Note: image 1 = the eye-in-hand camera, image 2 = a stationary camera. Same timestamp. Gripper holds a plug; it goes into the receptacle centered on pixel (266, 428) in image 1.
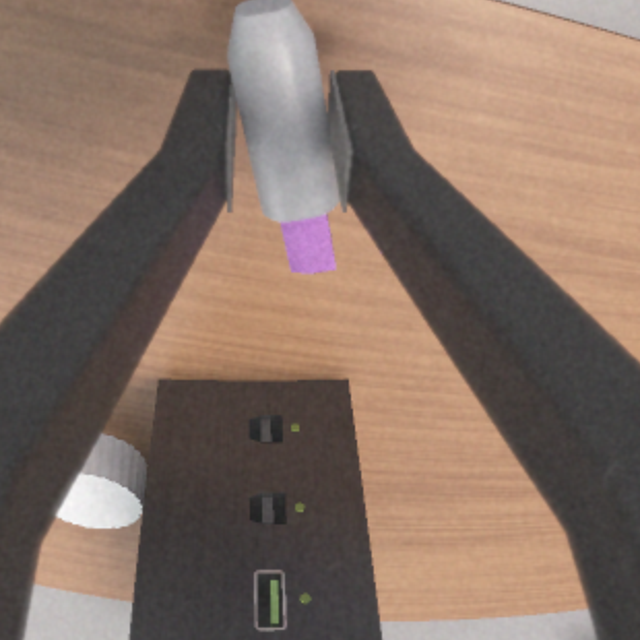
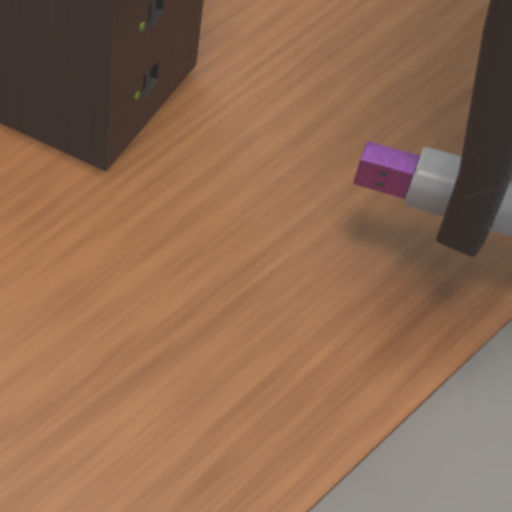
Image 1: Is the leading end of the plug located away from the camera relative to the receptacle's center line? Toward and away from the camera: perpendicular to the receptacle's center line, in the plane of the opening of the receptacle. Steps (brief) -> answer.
Image 1: tip at [312, 259], receptacle at [266, 428]
Image 2: tip at [360, 160], receptacle at [150, 79]
Let g be the gap along the axis, d the offset away from image 1's camera, and s the offset to the right in image 1
s ≈ 7.8 mm
In image 1 it looks 28.0 mm out along the axis: 0.61 g + 0.79 d - 0.03 s = 28.0
In image 2 it looks 50.6 mm out along the axis: 0.94 g + 0.23 d - 0.25 s = 50.6
Solving: g = 58.1 mm, d = -9.2 mm
Answer: No
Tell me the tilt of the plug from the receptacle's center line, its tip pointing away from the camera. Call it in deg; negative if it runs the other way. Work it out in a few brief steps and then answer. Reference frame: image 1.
If it were straight, the plug would be seen about 51° from end-on
It's seen about 52° from end-on
Its tail end leans 52 - 51 = 1° away from the camera, so its tip points toward the camera
Answer: -1
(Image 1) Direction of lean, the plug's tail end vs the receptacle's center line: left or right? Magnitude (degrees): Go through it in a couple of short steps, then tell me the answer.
Tip at [312, 259]
30 mm back along its center line: [280, 97]
If it were straight, that would be at [320, 96]
The difference has a component of 40.0 px left
At about 6.89 px/mm, that's 40.0 / 6.89 = 5.8 mm
Its tail end leans asin(5.8 / 30) = 11° that way, so its tip points right
Answer: Left, 11°
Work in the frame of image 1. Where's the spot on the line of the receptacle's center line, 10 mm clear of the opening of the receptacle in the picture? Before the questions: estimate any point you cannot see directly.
[266, 401]
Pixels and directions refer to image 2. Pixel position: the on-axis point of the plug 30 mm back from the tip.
[494, 198]
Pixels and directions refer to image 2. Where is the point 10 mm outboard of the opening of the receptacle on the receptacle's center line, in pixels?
[185, 94]
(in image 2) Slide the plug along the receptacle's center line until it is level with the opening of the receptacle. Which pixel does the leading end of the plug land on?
[137, 66]
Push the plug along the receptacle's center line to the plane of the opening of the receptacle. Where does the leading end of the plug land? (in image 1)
[300, 462]
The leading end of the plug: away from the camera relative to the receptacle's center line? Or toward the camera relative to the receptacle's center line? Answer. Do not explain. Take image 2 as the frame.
Toward
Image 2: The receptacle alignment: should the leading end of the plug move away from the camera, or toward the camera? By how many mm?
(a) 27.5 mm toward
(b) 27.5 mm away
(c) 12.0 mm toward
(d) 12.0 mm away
d
